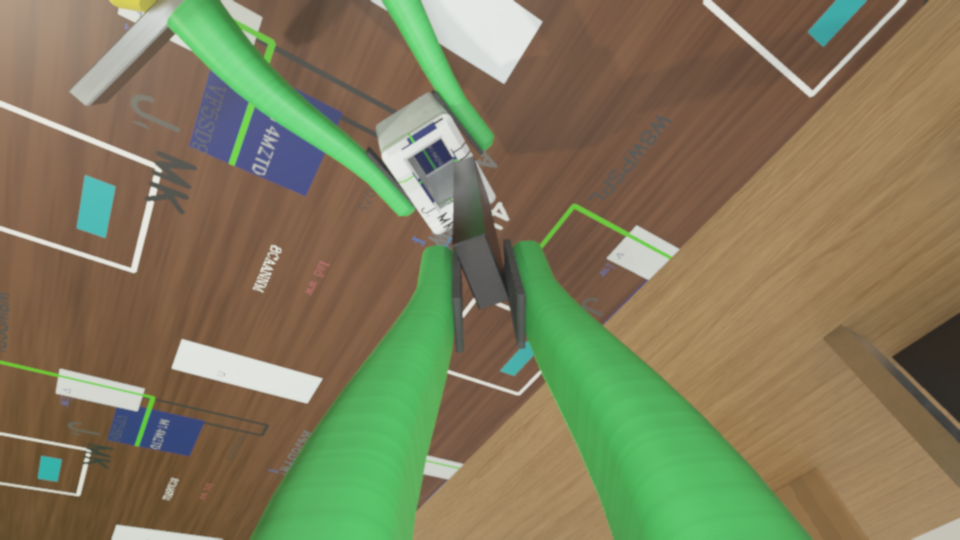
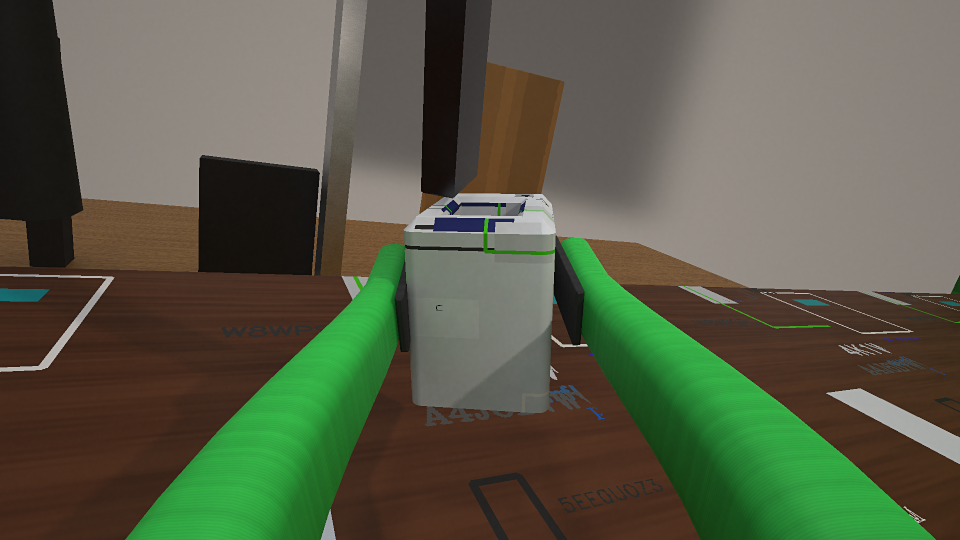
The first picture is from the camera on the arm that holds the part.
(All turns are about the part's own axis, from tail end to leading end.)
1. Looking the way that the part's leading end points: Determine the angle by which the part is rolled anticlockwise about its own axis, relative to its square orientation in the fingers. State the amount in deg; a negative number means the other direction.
18
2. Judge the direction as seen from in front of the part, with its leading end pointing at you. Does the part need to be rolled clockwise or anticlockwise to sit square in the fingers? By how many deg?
anticlockwise, 18°
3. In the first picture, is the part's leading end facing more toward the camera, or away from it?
away
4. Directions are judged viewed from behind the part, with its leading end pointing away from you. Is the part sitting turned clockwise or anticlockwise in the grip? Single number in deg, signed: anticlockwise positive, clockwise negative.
18
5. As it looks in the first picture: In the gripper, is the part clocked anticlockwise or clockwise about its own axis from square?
anticlockwise
